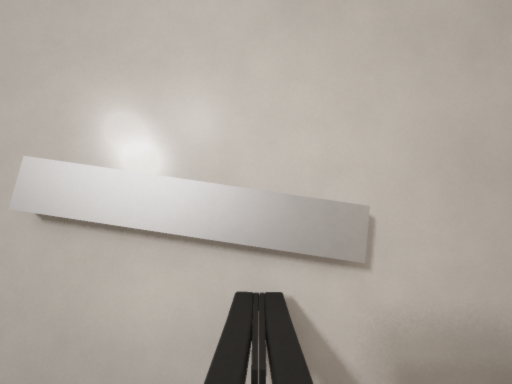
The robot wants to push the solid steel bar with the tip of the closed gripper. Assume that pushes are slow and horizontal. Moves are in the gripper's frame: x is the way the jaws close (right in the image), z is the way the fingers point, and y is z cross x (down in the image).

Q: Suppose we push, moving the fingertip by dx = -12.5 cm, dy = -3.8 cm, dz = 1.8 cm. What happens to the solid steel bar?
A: It slides along with almost no turn.

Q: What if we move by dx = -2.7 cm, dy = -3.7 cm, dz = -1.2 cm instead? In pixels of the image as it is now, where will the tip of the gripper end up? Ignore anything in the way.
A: (187, 237)
